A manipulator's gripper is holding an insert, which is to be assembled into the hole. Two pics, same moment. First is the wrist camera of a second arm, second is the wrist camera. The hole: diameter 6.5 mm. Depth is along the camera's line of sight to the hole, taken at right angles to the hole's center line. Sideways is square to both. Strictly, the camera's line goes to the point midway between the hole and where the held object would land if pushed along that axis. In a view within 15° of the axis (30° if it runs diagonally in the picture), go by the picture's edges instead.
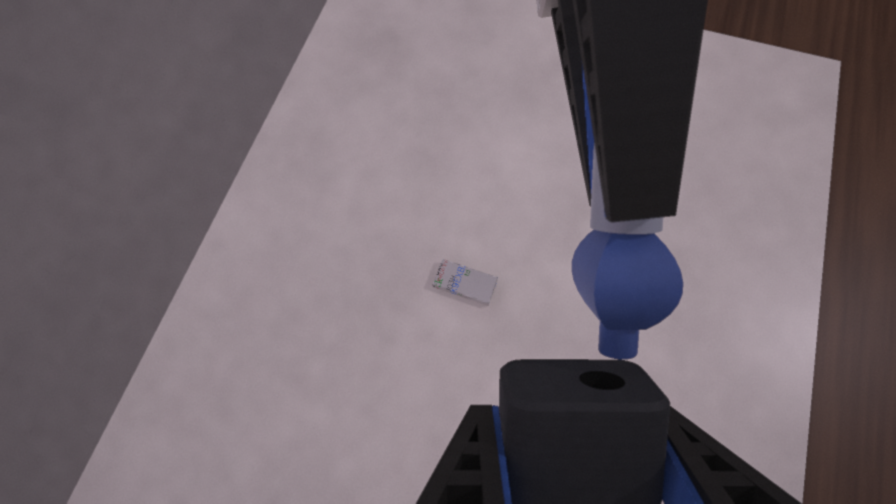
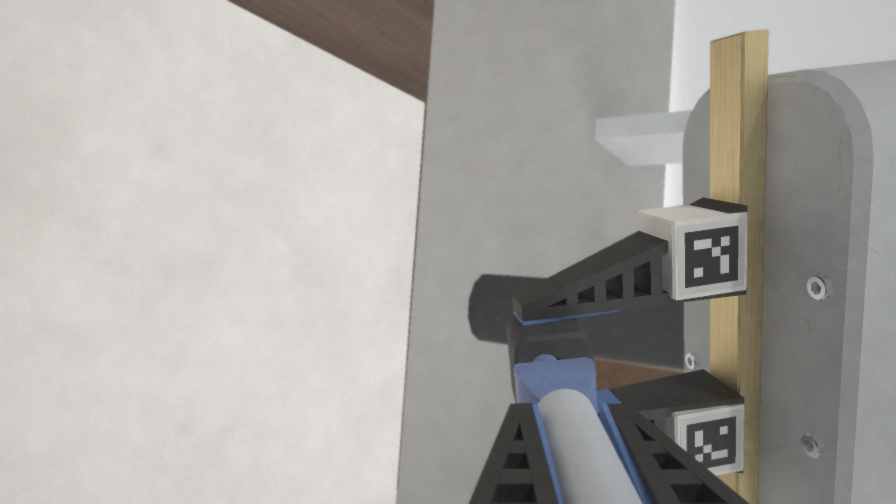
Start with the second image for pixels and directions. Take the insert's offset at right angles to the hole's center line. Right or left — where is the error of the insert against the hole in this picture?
Left
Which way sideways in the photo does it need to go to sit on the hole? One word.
right
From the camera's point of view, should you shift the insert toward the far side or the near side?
The far side
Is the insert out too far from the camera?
No
